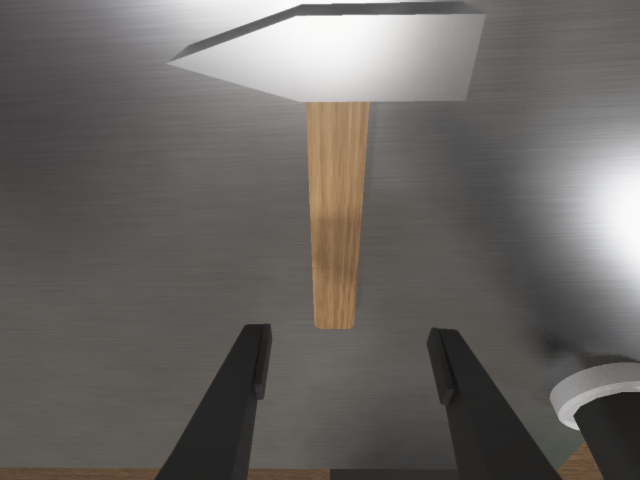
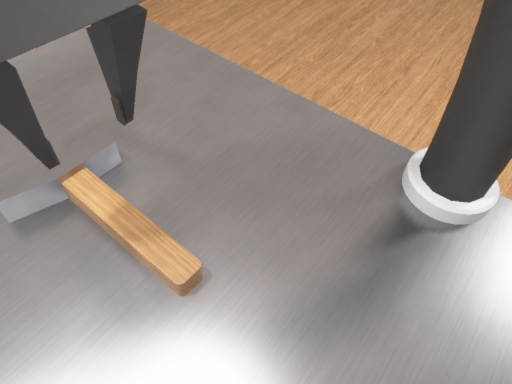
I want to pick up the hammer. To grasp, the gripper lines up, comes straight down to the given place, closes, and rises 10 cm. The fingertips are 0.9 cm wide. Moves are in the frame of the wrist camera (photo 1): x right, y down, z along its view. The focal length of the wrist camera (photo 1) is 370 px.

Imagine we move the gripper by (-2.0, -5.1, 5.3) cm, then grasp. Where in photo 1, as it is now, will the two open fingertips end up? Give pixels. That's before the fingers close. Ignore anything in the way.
(245, 201) and (357, 204)

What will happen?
The fingers miss it, and close on air.
